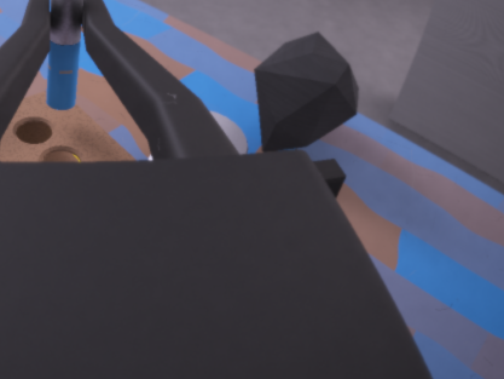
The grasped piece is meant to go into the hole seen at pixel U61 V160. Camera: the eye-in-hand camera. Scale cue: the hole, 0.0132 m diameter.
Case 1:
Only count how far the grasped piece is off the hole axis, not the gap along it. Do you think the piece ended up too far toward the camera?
No
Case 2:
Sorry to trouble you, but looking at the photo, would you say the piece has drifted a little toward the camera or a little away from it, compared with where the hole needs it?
away
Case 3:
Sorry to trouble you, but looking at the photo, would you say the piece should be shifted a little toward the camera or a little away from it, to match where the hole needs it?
toward
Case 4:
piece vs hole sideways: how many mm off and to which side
1.2 mm, left
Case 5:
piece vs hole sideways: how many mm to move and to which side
1.2 mm, right
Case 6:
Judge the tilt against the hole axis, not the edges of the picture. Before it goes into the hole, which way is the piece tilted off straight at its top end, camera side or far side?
Far side
